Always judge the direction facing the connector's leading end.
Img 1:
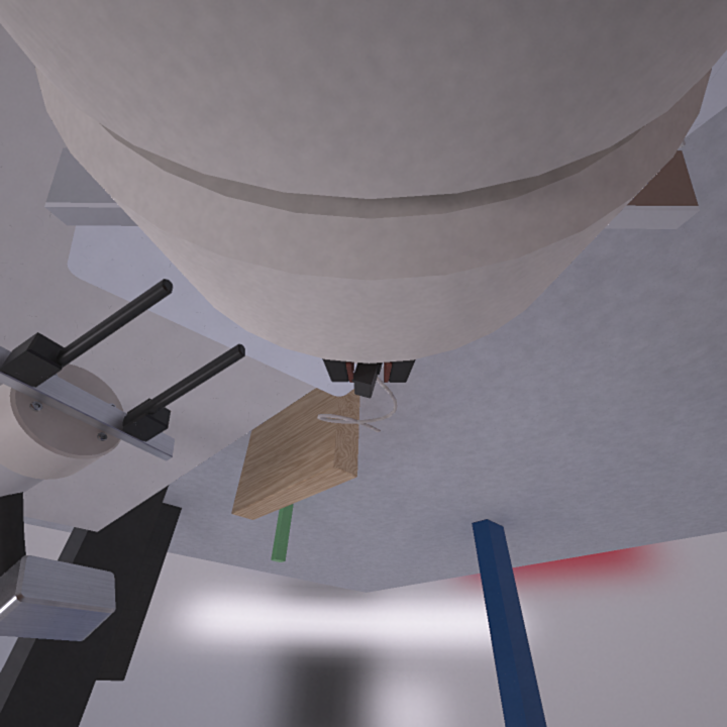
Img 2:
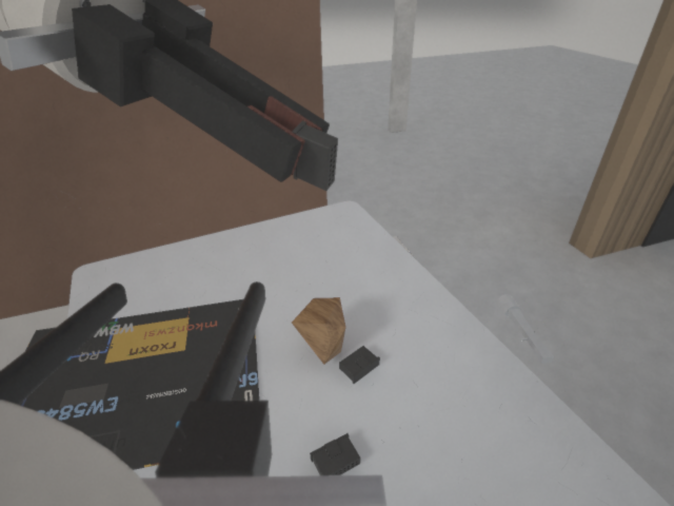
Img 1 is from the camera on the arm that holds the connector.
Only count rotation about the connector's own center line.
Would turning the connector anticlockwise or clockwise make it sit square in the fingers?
Clockwise
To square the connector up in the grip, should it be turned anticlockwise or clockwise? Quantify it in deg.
15° clockwise
